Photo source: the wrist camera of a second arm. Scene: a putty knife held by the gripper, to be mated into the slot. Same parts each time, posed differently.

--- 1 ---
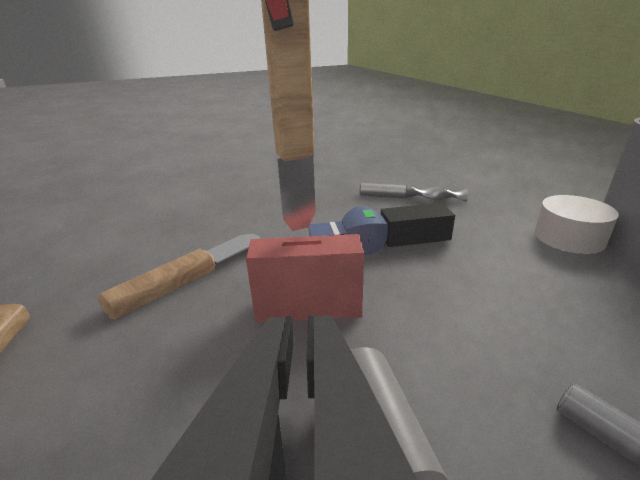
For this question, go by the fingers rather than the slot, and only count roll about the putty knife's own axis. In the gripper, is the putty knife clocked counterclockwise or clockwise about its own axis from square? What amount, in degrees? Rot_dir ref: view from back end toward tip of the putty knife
Counterclockwise, 19°

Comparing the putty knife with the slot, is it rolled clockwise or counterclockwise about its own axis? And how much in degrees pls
Counterclockwise, 19°

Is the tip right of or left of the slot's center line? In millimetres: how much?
0 mm
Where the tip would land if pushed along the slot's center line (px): (300, 236)
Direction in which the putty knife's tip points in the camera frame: [0.03, 0.84, 0.54]
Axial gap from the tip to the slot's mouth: 4 mm

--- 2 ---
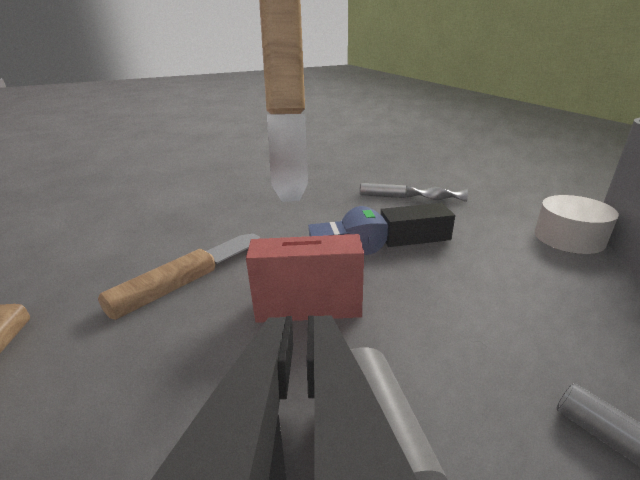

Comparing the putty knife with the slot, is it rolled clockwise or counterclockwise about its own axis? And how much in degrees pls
Counterclockwise, 10°

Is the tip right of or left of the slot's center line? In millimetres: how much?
Left, 4 mm
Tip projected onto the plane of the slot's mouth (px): (293, 243)
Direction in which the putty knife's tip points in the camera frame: [0.04, 0.97, 0.24]
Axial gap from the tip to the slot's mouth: 23 mm

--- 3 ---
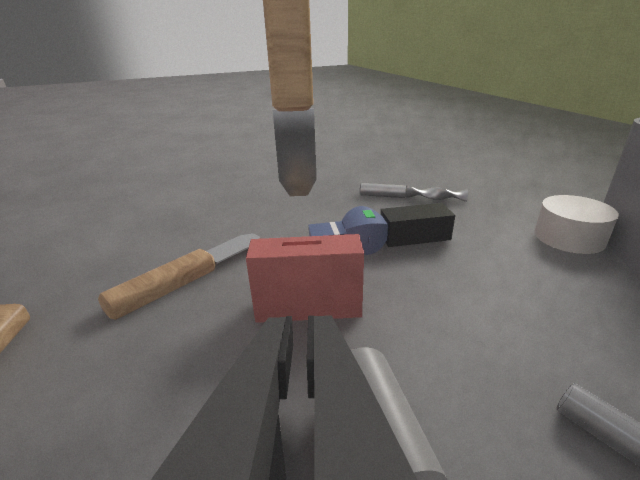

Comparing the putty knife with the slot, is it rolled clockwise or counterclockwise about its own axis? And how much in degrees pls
0°

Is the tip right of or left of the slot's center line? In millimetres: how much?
0 mm
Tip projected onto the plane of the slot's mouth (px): (301, 243)
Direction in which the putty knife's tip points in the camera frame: [0.03, 0.87, 0.50]
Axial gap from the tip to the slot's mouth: 26 mm

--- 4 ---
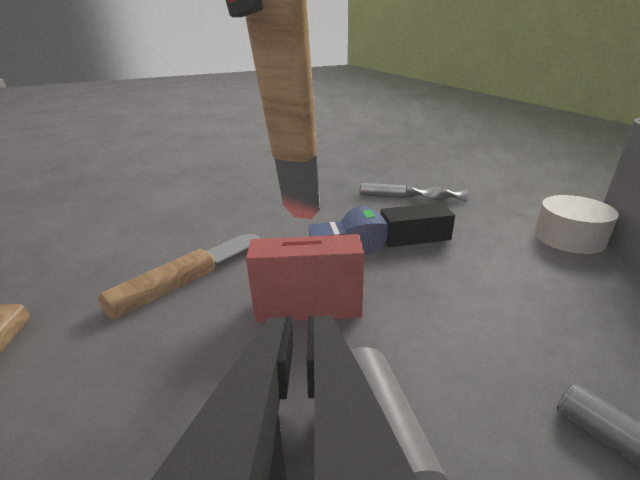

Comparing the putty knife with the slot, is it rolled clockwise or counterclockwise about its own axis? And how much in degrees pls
Clockwise, 14°

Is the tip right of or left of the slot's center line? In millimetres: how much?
Right, 1 mm
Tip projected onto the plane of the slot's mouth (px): (304, 246)
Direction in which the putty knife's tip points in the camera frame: [0.05, 0.60, 0.80]
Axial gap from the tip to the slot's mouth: 16 mm

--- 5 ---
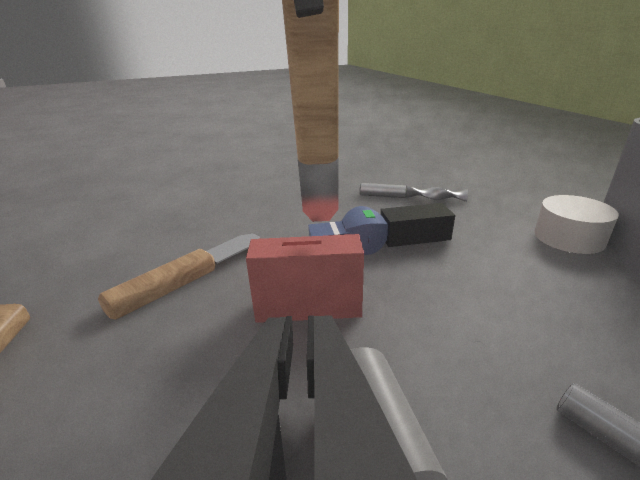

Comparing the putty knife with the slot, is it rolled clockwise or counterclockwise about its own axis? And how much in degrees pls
0°

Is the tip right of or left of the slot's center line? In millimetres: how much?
Right, 10 mm
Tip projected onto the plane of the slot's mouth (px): (321, 238)
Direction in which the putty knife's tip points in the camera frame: [0.04, 0.64, 0.77]
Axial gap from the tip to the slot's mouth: 10 mm

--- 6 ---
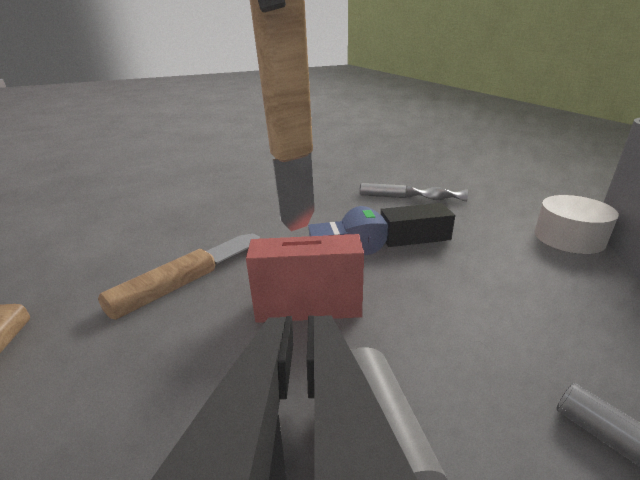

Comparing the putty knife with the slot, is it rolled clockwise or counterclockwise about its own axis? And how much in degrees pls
Counterclockwise, 25°

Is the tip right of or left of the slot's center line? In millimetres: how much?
Left, 1 mm
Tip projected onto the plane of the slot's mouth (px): (300, 245)
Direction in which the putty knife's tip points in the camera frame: [0.04, 0.77, 0.64]
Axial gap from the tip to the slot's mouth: 10 mm

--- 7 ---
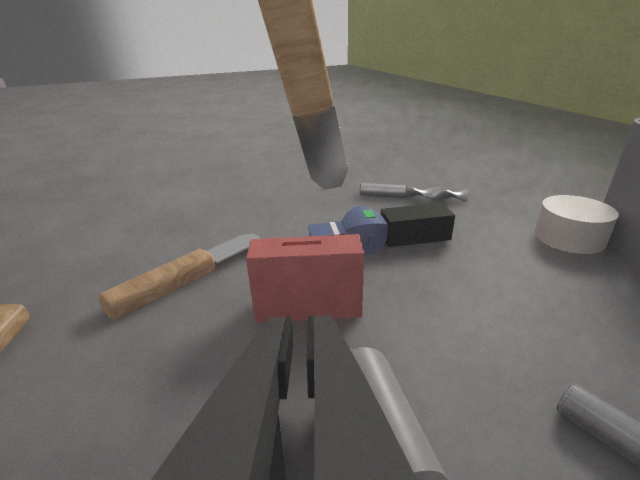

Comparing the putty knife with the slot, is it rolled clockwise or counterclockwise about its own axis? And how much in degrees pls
Clockwise, 3°

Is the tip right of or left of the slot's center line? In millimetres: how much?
Right, 16 mm
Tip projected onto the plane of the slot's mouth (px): (333, 241)
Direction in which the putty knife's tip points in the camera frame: [0.22, 0.69, 0.69]
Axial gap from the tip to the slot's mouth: 29 mm

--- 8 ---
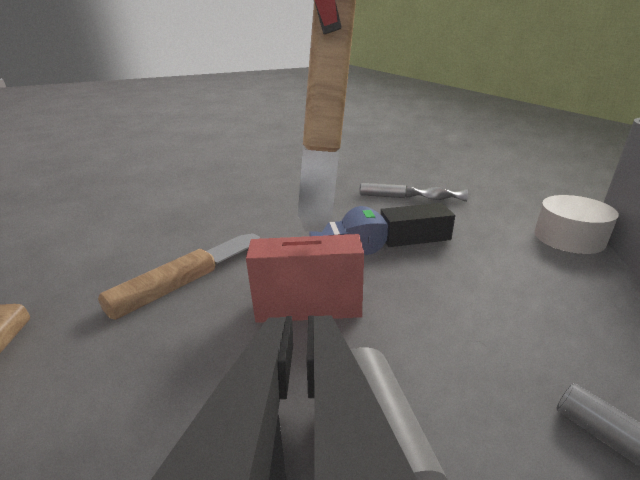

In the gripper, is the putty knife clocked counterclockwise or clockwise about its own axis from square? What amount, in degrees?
Counterclockwise, 7°

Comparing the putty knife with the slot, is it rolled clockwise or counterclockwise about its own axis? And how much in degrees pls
Counterclockwise, 9°

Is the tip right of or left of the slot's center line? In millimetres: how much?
Right, 6 mm
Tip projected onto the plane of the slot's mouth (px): (313, 242)
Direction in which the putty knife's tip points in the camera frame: [-0.09, 0.95, 0.29]
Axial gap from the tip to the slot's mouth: 7 mm
